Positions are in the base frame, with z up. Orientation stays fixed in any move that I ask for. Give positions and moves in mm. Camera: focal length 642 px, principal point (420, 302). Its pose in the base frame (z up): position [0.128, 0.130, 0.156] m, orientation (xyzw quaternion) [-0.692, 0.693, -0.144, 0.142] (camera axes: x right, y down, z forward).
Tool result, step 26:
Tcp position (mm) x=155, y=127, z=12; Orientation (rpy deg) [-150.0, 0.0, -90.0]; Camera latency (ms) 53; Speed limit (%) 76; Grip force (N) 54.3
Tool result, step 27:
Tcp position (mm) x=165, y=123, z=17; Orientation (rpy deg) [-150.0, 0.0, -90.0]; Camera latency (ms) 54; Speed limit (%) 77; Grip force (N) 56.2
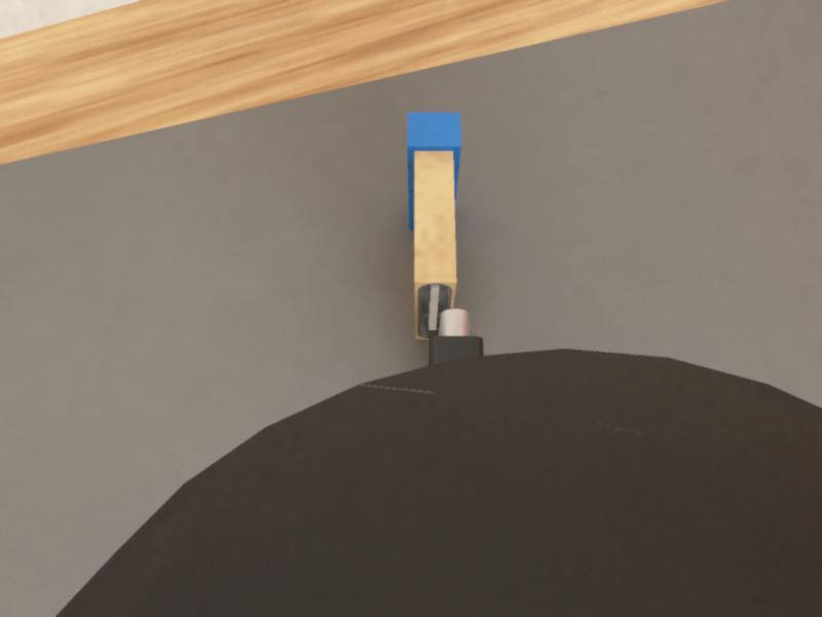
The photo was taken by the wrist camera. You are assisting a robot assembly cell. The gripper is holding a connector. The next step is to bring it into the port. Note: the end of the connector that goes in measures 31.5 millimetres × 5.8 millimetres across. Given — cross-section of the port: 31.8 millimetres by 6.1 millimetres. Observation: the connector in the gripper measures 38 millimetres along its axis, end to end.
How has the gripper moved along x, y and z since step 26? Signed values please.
x=10, y=-4, z=5
